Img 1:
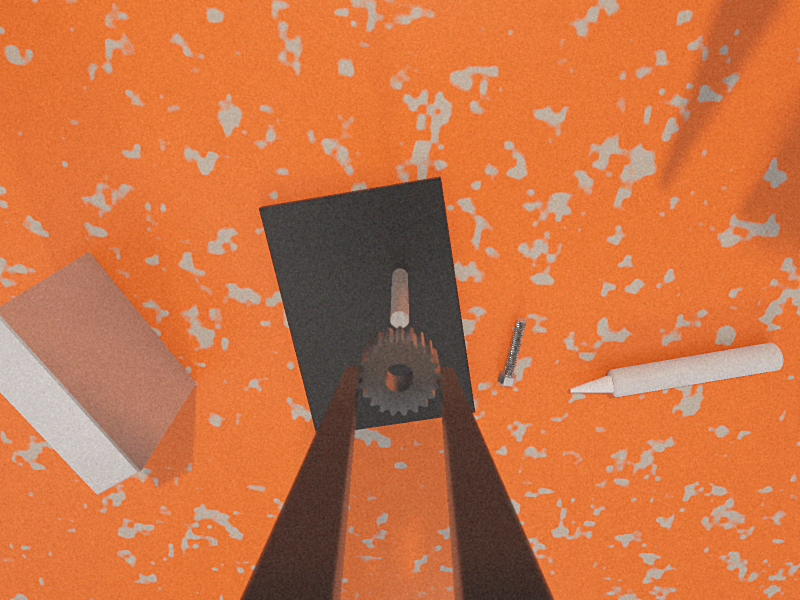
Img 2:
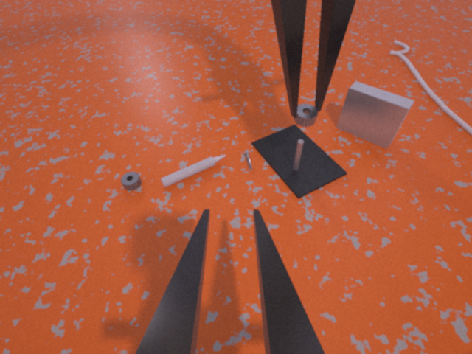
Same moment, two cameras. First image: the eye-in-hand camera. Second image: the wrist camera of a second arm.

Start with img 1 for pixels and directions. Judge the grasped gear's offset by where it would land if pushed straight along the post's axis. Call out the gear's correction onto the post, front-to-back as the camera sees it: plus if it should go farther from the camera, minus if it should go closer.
-0.8 mm
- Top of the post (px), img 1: (399, 320)
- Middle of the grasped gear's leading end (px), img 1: (399, 362)
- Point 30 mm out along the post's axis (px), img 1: (399, 365)
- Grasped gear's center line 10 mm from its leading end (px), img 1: (399, 377)
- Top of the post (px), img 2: (300, 141)
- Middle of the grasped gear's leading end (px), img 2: (304, 119)
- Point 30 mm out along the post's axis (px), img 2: (305, 117)
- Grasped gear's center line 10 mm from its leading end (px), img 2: (306, 111)
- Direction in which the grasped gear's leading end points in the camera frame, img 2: [0.02, 0.56, 0.83]
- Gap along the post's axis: 26.9 mm
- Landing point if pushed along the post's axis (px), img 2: (300, 140)
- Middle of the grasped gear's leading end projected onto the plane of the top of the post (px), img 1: (399, 323)
